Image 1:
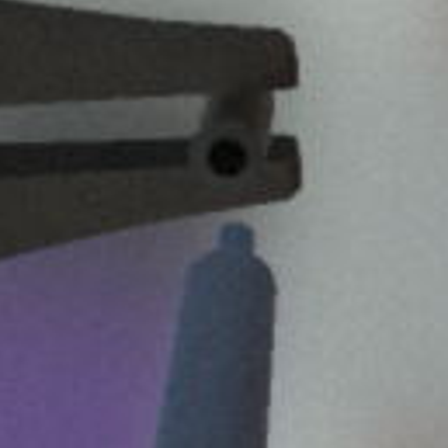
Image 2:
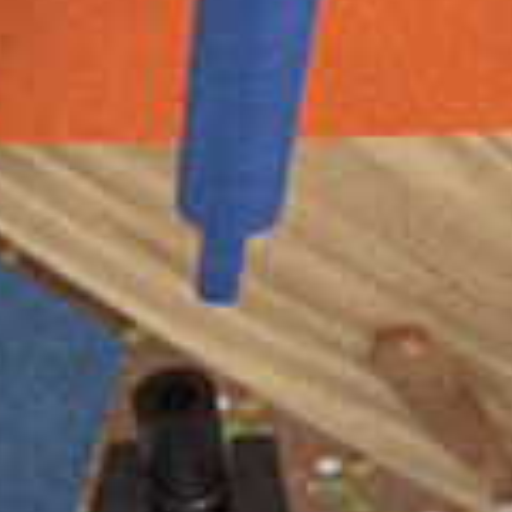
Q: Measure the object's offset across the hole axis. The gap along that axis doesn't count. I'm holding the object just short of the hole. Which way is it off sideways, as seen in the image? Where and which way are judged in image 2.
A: Right.

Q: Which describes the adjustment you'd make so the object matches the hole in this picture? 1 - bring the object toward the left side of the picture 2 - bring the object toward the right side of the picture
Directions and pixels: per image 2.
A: 1

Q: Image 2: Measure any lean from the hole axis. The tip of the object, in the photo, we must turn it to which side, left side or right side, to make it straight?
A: right

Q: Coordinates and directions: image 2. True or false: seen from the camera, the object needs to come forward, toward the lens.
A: True

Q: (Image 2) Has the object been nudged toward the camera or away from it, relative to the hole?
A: Away from it
